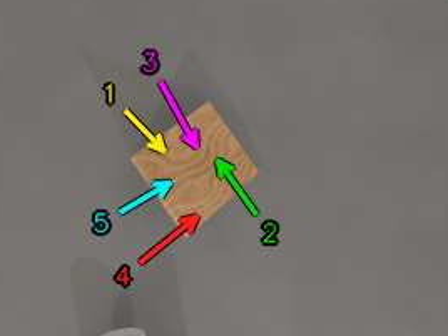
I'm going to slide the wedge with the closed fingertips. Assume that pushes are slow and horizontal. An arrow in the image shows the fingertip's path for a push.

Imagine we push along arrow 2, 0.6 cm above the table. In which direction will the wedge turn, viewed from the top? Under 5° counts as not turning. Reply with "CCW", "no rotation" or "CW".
CCW
